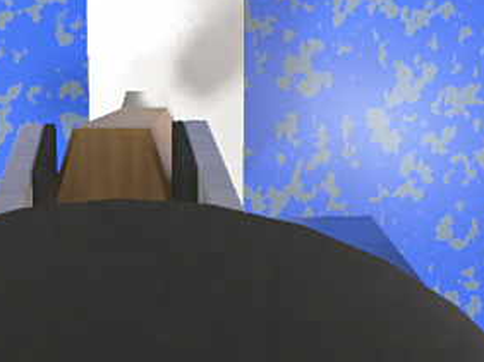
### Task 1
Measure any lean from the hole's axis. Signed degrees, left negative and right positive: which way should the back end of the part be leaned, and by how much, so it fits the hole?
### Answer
+3°
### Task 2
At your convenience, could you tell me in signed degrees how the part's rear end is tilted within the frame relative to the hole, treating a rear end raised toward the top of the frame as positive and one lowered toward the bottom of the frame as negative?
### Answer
+8°
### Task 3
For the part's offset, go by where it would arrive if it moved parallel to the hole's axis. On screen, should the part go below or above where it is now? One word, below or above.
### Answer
below
